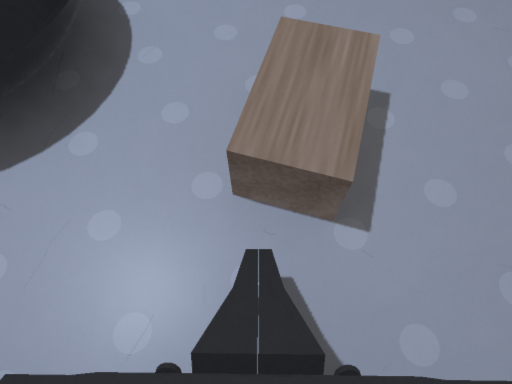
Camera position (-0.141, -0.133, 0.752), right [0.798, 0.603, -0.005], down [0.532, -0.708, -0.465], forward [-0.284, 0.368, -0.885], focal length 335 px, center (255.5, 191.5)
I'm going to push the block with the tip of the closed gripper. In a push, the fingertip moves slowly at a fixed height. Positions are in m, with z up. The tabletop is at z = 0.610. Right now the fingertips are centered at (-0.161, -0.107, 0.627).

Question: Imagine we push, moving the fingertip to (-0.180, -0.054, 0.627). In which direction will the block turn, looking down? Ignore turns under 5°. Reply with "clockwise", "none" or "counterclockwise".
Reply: none

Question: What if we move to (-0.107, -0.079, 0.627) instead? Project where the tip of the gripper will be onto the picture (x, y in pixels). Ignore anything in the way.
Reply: (425, 297)

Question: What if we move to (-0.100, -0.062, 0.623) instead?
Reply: (453, 272)
